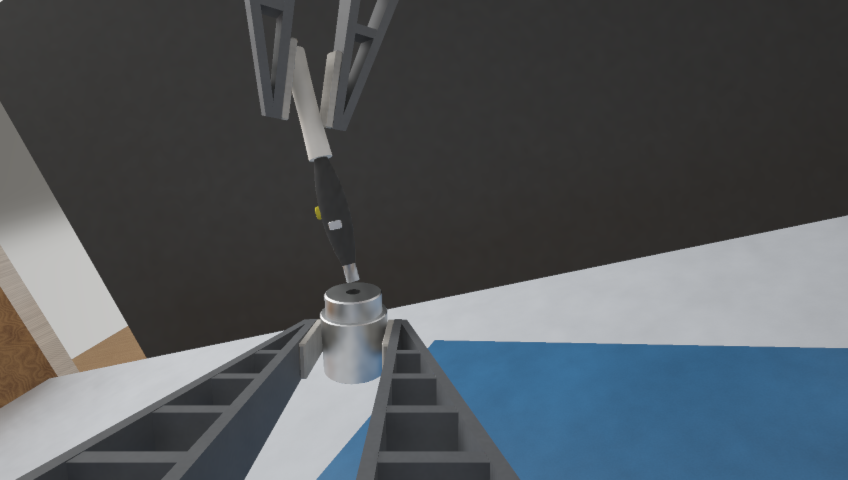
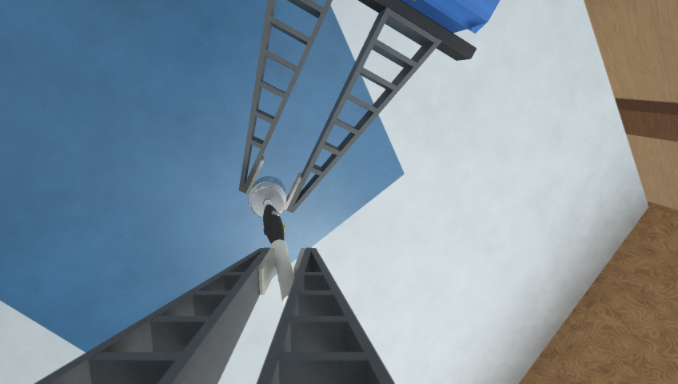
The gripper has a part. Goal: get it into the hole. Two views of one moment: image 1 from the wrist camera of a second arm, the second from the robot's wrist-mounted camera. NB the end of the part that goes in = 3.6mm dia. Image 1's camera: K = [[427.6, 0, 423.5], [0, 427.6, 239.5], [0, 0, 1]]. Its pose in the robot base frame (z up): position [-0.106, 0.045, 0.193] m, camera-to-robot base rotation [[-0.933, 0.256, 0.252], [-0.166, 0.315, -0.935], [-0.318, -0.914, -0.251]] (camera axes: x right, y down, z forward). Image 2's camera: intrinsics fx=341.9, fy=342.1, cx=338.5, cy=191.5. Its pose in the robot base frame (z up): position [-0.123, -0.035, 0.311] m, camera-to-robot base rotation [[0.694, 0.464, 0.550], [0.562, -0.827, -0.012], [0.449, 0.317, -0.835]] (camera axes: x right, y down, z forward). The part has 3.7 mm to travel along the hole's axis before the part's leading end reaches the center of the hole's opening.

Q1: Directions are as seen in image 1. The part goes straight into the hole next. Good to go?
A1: Not yet. Swing the part's tail end 12° to the right and 14° nearer to the camera, pivoting on its tip. Move the part 1.2 mm further from the camera. Then slide it straight in.

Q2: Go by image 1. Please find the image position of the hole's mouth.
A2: (353, 291)

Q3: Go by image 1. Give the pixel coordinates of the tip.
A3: (353, 281)

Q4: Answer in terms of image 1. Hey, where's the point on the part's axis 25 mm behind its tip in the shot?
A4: (330, 195)

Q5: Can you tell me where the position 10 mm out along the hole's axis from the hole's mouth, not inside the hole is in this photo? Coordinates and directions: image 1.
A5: (351, 258)

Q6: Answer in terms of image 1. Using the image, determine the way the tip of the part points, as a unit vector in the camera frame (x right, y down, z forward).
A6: [0.25, 0.97, 0.06]

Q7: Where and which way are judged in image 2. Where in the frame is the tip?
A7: (267, 202)

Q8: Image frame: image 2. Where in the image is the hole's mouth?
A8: (267, 203)

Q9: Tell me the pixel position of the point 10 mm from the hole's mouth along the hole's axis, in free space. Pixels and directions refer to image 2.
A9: (266, 208)

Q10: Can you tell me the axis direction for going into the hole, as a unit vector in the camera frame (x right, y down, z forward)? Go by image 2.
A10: [-0.17, -0.21, 0.96]

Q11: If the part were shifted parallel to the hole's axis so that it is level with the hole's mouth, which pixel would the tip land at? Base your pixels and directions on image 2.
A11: (267, 200)

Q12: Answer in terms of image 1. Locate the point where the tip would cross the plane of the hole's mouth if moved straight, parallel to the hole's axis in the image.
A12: (353, 293)

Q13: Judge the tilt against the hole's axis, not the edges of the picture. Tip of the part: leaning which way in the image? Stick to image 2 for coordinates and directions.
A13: Left
